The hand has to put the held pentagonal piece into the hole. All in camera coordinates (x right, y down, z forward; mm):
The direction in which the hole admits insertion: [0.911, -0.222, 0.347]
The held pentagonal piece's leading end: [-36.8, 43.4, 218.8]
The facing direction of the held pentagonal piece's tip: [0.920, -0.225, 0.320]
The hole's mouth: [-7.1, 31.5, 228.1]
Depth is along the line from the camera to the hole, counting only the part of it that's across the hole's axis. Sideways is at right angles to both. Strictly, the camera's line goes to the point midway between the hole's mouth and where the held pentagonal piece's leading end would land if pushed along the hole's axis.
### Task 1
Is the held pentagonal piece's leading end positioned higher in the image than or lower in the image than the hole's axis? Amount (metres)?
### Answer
lower, 0.0042 m
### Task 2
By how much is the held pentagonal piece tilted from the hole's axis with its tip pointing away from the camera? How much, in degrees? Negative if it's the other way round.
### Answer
-1.6
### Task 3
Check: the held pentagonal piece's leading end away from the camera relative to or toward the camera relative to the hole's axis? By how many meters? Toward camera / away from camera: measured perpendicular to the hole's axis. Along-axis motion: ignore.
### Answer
away, 0.0029 m
